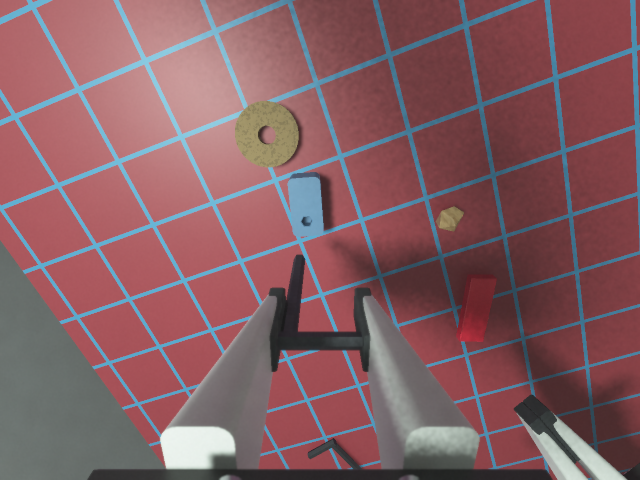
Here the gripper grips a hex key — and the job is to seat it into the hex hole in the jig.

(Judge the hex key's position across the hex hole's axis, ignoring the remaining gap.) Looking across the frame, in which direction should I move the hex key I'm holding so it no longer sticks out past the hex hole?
To the right.
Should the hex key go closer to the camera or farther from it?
Closer
